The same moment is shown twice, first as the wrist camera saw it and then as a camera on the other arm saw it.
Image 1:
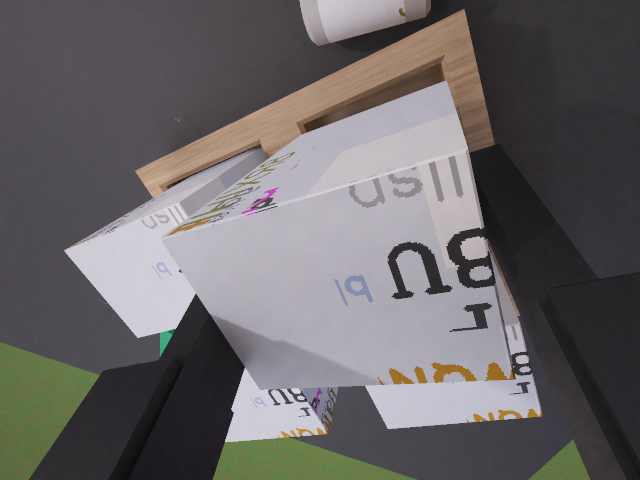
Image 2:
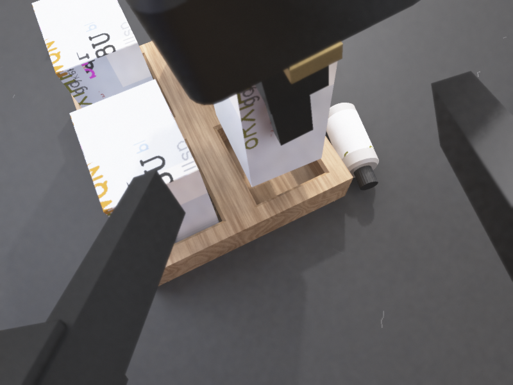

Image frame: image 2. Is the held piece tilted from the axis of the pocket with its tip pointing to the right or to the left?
Right
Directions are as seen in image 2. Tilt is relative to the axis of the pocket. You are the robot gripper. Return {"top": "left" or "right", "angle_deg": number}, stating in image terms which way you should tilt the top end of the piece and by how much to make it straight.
{"top": "right", "angle_deg": 2}
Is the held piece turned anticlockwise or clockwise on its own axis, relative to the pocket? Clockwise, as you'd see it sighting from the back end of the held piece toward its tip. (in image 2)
Clockwise
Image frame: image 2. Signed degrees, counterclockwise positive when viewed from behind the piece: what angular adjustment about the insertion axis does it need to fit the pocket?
+2
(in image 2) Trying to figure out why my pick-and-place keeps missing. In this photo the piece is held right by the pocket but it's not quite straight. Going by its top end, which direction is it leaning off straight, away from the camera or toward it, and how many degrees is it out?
Away from the camera, 4°
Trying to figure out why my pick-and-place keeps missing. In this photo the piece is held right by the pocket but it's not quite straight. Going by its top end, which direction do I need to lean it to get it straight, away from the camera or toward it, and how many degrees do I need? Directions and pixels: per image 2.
Toward the camera, 4°
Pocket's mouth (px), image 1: (386, 151)
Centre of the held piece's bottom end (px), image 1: (384, 165)
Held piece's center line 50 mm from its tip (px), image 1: (363, 222)
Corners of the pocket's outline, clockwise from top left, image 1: (302, 125), (441, 62), (471, 177), (343, 218)
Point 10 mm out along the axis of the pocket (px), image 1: (384, 157)
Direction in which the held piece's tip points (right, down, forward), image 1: [0.25, -0.50, 0.83]
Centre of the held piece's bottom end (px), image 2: (266, 136)
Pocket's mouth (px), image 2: (269, 149)
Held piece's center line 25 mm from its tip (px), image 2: (264, 108)
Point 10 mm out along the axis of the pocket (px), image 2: (269, 140)
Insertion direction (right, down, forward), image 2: [0.04, 0.40, 0.92]
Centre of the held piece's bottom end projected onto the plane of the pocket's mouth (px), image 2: (267, 149)
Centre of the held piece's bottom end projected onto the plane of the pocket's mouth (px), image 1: (386, 154)
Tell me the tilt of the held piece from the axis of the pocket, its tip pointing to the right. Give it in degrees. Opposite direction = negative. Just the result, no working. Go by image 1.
4
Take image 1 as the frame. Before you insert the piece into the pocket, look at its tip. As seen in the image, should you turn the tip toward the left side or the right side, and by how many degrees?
The left side, 4 degrees
